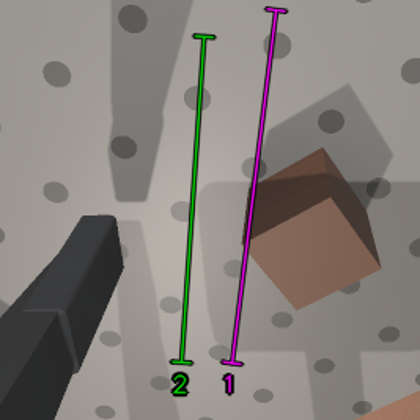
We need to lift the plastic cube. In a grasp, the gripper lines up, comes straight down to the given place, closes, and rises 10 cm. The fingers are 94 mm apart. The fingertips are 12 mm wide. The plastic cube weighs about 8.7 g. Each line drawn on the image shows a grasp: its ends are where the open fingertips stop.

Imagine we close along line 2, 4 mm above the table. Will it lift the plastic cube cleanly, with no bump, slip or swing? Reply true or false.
false
